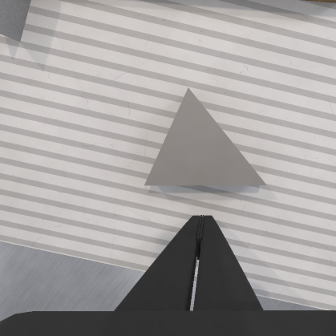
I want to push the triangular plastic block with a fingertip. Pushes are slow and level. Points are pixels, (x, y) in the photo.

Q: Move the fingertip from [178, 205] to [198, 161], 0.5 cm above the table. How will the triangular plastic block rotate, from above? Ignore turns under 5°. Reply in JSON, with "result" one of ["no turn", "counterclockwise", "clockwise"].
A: {"result": "no turn"}
